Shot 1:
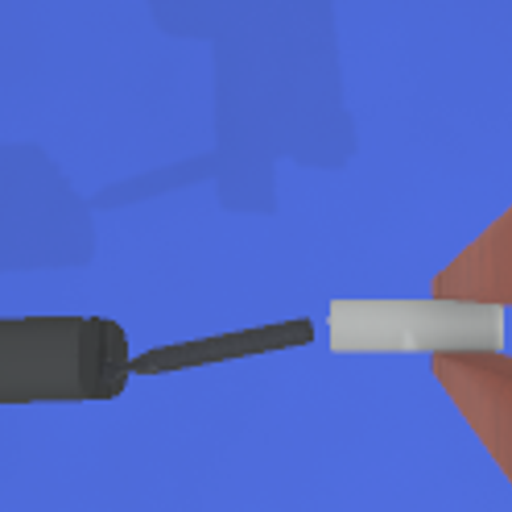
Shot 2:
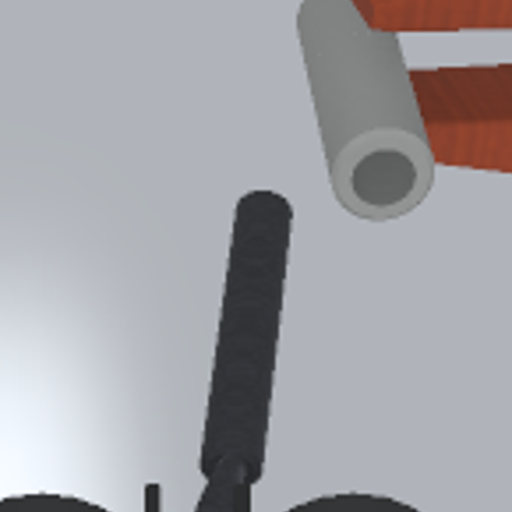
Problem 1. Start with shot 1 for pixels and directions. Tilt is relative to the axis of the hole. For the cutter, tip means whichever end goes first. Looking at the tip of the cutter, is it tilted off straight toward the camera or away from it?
Toward

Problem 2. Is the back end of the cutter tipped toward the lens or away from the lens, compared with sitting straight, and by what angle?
Away from the lens, 9.6°

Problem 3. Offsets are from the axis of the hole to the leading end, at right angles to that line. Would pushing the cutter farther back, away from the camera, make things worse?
Yes

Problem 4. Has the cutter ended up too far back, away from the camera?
Yes

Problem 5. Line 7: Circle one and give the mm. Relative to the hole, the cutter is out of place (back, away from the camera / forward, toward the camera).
Back, away from the camera, 8.6 mm

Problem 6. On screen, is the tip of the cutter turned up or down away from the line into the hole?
up

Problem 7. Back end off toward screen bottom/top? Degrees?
Toward screen bottom, 10.4°
